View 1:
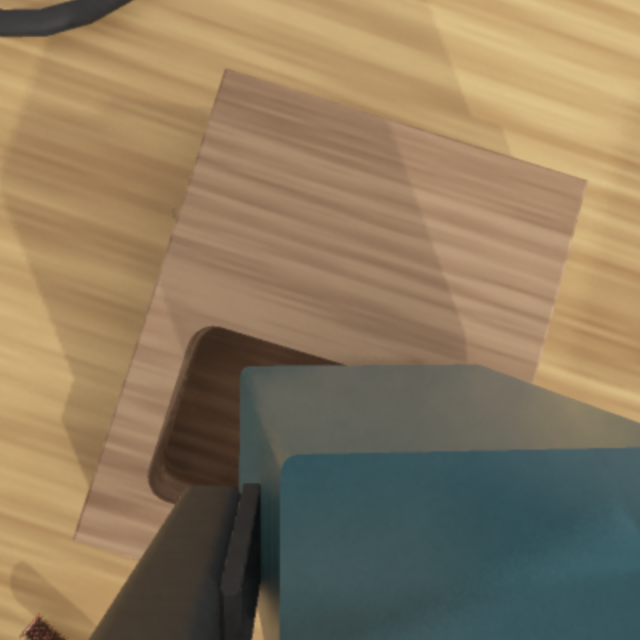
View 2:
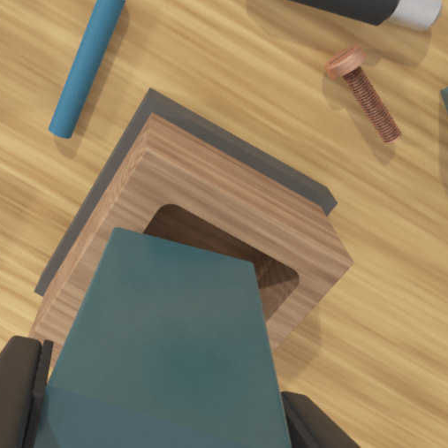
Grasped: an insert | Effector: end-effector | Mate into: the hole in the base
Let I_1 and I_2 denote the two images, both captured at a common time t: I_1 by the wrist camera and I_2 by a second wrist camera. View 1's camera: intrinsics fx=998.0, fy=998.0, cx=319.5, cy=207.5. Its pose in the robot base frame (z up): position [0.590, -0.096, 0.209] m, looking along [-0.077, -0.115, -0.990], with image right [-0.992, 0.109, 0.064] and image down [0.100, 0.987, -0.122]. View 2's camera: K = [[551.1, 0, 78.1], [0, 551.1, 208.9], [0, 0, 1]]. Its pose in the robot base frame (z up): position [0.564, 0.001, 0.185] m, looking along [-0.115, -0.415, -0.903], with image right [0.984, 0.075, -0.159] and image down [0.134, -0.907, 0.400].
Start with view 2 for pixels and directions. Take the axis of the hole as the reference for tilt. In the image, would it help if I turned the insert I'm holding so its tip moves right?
No
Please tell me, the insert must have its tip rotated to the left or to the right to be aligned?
To the left.
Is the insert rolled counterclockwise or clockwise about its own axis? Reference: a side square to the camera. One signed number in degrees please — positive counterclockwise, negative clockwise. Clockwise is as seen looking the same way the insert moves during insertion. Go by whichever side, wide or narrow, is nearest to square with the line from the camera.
-9
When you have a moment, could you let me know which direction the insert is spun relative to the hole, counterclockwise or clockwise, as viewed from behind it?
Counterclockwise
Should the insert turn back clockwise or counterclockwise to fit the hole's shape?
clockwise
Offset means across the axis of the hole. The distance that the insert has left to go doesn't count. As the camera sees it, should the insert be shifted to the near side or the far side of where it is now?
the far side
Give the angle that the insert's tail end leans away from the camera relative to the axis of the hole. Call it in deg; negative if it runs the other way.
-5
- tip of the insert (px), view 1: x=365, y=440
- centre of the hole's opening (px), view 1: x=301, y=445
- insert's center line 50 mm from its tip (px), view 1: x=448, y=526
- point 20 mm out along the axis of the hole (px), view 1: x=308, y=462
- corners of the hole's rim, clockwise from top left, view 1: x=195, y=319, x=458, y=398, x=409, y=574, x=140, y=494
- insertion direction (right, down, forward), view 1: [-0.06, 0.12, 0.99]
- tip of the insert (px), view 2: x=172, y=281
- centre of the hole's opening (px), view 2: x=207, y=276
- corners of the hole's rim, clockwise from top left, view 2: x=165, y=198, x=306, y=276, x=245, y=346, x=114, y=276
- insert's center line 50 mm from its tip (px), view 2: x=158, y=399
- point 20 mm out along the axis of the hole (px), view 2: x=211, y=317
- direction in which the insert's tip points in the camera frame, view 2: [0.21, -0.32, 0.92]
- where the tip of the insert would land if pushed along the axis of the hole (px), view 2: x=172, y=272
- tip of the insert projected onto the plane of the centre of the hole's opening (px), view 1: x=361, y=436
